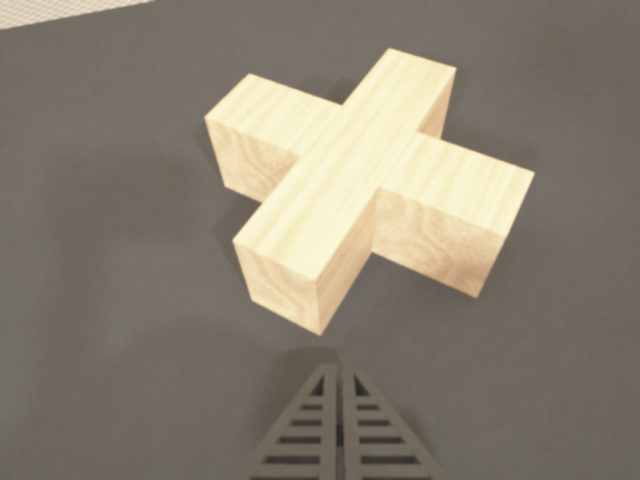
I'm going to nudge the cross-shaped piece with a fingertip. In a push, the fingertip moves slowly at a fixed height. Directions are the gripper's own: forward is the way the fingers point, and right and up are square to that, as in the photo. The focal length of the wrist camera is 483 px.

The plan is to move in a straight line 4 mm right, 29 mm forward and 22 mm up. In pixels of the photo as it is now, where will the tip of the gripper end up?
(350, 247)

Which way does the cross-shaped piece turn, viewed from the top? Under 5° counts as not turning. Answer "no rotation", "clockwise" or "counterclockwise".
clockwise

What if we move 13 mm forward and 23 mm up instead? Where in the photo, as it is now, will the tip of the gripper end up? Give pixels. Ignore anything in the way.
(336, 264)

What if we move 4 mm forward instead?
(338, 364)
